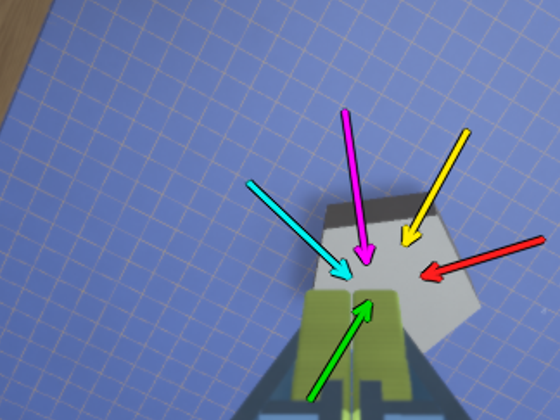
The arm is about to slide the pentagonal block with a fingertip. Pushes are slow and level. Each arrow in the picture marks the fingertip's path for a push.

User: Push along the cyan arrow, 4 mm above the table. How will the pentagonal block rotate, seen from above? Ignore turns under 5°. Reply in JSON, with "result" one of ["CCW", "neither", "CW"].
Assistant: {"result": "CCW"}
